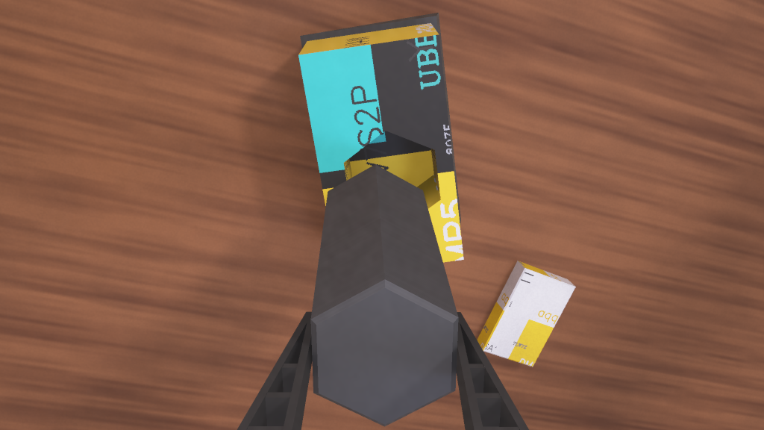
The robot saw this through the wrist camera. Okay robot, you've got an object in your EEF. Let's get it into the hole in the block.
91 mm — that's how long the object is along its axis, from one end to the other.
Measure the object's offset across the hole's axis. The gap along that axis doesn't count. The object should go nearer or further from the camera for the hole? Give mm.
Nearer, 5.6 mm.

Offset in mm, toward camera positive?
-5.6 mm

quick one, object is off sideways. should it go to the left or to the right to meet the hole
to the right

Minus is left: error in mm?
-6.4 mm

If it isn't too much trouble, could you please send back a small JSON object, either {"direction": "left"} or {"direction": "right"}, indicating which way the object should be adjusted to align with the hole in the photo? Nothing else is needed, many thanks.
{"direction": "right"}

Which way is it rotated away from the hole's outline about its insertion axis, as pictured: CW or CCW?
CW

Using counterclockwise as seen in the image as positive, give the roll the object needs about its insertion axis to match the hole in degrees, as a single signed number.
8

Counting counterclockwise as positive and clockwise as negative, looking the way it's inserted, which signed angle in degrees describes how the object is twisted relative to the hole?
-8°
